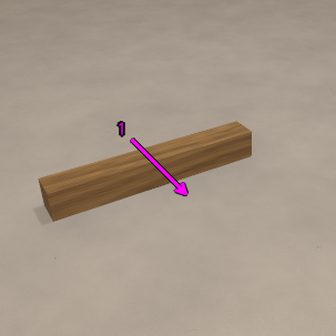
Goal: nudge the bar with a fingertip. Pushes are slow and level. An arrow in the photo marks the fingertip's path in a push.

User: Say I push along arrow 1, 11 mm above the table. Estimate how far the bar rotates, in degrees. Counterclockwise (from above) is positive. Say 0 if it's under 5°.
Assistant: -40
